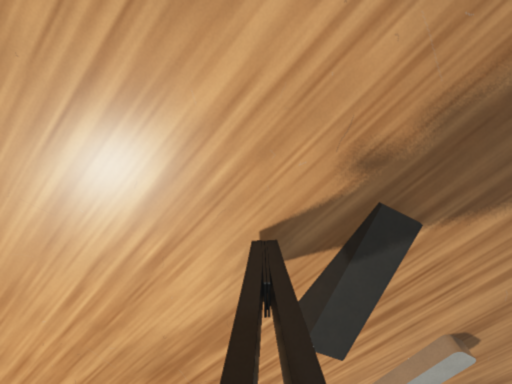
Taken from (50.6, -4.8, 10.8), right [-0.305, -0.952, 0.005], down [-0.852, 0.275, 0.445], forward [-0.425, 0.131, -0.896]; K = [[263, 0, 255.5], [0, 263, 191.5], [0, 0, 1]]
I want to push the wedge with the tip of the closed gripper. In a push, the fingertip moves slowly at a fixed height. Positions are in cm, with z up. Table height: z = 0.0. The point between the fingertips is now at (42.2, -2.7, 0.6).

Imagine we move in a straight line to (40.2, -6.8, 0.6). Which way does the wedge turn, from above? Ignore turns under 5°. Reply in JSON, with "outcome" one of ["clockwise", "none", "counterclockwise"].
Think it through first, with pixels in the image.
The push goes from (264, 256) to (353, 267).
In the image, it goes mostly right.
The center of mass is at (345, 292). Projected to the push's height, it's at (343, 288).
The push's line passes above the center of mass.
Pushing right, above the center of mass, turns it clockwise.
Answer: {"outcome": "clockwise"}
